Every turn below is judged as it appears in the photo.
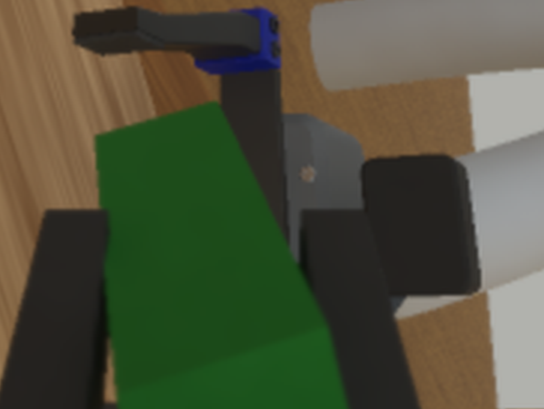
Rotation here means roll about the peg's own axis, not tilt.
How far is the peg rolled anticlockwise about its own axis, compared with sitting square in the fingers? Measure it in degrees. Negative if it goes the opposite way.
14
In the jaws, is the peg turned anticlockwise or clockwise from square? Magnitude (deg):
14° anticlockwise
